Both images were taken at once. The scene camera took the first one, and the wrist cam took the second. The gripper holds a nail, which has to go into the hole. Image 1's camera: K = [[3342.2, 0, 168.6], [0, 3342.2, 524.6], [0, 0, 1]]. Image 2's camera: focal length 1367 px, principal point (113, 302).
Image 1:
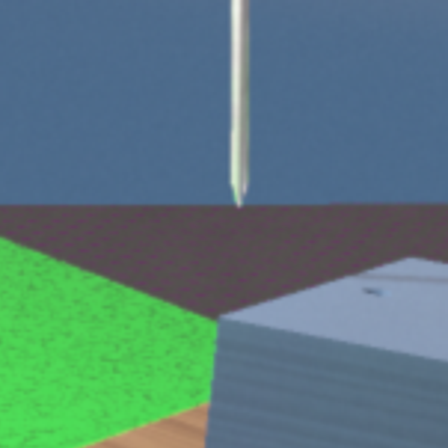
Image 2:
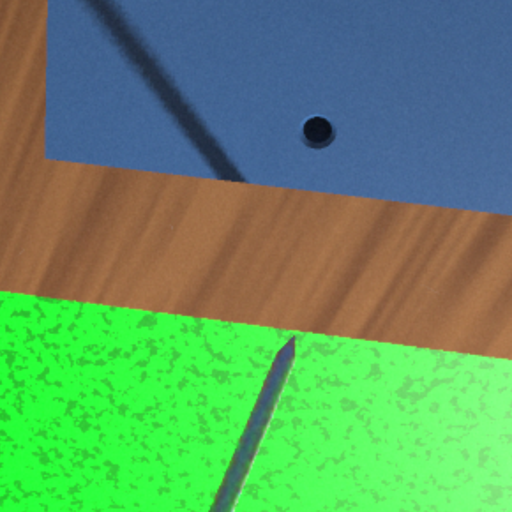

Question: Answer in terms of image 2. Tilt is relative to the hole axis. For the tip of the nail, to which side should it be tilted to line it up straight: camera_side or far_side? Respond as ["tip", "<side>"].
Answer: ["tip", "far_side"]

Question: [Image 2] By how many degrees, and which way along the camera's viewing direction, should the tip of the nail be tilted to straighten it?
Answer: 11° away from the camera

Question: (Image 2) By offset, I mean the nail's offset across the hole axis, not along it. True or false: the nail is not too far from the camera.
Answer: False

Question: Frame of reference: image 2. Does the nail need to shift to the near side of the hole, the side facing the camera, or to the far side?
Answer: near
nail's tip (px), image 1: (239, 207)
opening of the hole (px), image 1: (377, 292)
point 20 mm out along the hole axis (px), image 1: (391, 179)
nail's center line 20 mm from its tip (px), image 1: (240, 94)
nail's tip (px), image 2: (294, 336)
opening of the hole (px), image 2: (317, 131)
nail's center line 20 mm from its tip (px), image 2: (253, 433)
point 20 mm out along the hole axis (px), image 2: (308, 196)
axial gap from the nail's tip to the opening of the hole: 10.6 mm
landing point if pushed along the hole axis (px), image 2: (299, 298)
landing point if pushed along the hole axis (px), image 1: (233, 266)
